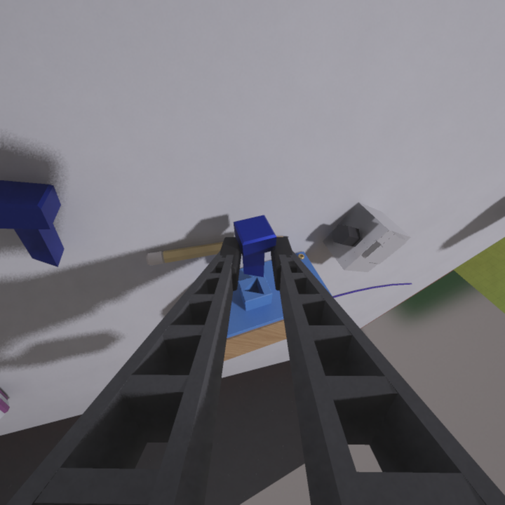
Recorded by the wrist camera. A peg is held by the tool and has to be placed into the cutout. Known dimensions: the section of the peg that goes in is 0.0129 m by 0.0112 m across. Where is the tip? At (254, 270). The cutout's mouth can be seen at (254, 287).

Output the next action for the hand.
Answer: It's lined up and straight, so push it straight in.
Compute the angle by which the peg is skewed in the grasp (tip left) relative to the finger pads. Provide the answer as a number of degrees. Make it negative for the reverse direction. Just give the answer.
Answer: 0.0
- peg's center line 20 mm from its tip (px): (254, 250)
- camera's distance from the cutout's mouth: 15.1 cm
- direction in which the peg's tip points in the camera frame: [0.02, 0.64, 0.77]
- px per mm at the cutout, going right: 1.4
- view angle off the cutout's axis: 30.3°
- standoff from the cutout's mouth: 20.4 mm
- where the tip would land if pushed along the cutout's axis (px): (255, 287)
